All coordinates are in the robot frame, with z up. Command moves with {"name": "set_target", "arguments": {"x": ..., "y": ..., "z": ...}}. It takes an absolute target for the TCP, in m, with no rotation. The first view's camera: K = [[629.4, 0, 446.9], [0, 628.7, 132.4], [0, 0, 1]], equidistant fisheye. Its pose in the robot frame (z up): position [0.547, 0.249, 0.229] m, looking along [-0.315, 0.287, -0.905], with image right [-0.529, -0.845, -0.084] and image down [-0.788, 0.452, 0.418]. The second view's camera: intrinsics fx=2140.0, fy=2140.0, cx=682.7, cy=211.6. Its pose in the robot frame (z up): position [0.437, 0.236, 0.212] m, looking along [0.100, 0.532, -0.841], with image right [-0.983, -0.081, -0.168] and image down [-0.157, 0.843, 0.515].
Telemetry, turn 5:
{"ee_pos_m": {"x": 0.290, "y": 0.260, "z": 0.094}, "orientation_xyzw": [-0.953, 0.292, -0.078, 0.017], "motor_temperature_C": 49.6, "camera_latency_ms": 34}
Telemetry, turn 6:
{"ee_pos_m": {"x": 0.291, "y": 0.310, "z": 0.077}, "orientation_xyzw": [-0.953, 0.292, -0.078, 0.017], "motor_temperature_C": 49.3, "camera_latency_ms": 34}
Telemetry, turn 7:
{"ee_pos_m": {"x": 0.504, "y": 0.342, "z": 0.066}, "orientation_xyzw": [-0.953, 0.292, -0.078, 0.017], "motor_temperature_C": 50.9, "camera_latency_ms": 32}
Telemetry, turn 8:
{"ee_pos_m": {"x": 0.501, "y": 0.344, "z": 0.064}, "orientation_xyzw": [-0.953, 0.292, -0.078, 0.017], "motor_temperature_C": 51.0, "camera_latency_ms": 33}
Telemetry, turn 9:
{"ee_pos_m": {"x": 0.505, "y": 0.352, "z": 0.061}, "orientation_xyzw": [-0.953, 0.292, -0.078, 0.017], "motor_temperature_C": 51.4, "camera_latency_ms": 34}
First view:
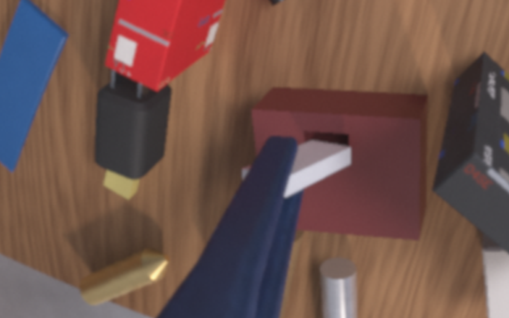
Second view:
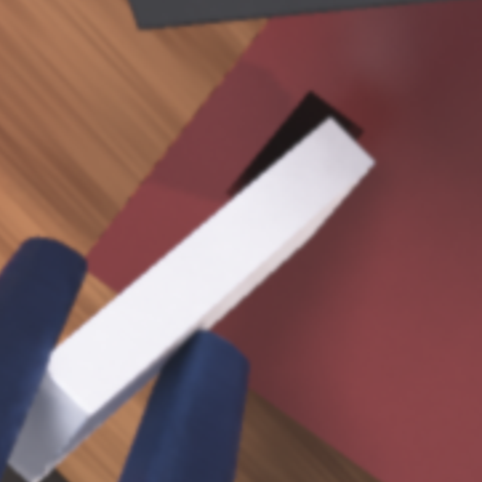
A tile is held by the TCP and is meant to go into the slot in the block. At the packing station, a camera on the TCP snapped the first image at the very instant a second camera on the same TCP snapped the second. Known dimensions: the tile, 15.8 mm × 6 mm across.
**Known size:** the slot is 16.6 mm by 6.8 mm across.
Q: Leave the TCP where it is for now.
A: {"name": "set_target", "arguments": {"x": 0.505, "y": 0.352, "z": 0.061}}
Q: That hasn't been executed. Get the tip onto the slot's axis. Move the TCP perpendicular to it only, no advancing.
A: {"name": "set_target", "arguments": {"x": 0.509, "y": 0.352, "z": 0.061}}
